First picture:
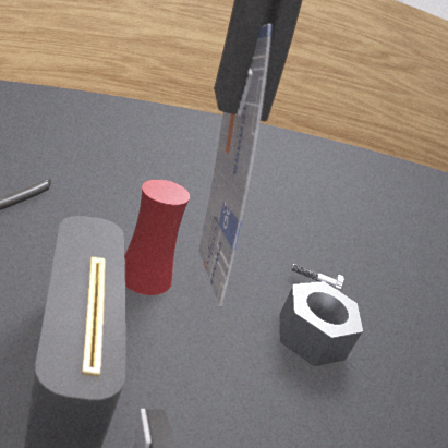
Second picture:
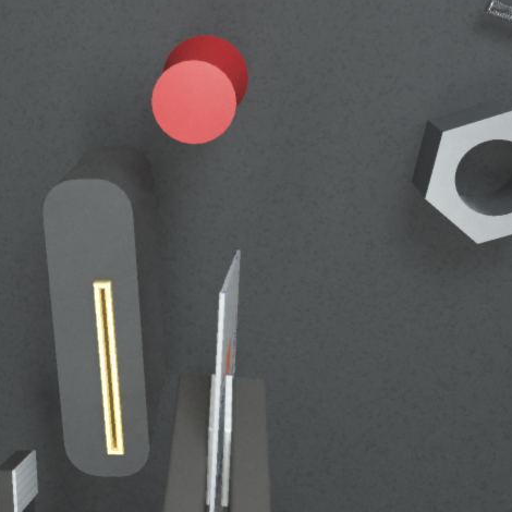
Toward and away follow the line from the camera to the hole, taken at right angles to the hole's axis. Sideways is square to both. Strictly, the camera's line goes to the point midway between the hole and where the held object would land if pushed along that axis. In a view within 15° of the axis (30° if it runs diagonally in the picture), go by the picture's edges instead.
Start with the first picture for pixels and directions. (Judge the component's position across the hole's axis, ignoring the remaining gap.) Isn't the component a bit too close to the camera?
No

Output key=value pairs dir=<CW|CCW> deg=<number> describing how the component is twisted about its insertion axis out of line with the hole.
dir=CW deg=5

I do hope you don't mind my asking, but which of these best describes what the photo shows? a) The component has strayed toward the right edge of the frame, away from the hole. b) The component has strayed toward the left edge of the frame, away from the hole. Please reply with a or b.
a

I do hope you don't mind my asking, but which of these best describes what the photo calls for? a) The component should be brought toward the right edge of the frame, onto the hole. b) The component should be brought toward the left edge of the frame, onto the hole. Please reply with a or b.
b

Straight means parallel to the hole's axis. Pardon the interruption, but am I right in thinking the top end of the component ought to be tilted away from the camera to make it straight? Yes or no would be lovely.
No
